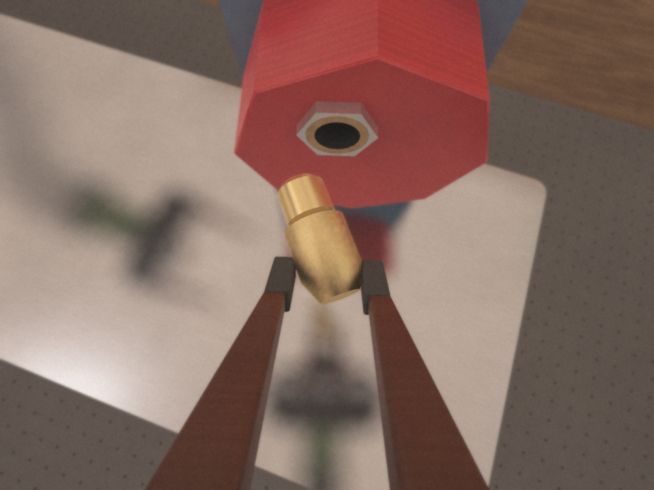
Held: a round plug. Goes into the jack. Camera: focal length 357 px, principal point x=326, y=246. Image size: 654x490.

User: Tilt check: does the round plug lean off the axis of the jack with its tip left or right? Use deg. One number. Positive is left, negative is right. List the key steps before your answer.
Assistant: Tip at x=298, y=182
30 mm back along its center line: x=333, y=277
If it were straight, that would be at x=291, y=283
The difference has a component of 41.6 px right
At about 3.72 px/mm, that's 41.6 / 3.72 = 11.2 mm
Its back end leans asin(11.2 / 30) = 22° that way, so its tip points left
So: 22
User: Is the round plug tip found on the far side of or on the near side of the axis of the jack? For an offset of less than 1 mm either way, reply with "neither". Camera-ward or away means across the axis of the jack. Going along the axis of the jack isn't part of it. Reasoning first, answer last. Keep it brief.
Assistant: Tip at x=298, y=182, jack at x=337, y=136
Gap along the axis ≈ 18.3 mm
Pushed straight in, it lands at x=301, y=129
Its miss has a component of 5.2 px to the near side
Scale that way ≈ 1.91 px/mm
Offset = 5.2 / 1.91 = 2.7 mm
So: near side
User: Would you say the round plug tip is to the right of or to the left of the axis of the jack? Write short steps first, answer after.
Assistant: Tip at x=298, y=182, jack at x=337, y=136
Gap along the axis ≈ 18.3 mm
Pushed straight in, it lands at x=301, y=129
Its miss has a component of 35.8 px left
Scale that way ≈ 3.21 px/mm
Offset = 35.8 / 3.21 = 11.2 mm
So: left
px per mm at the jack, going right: 3.2
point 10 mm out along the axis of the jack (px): x=336, y=164
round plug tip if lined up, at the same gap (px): x=335, y=189
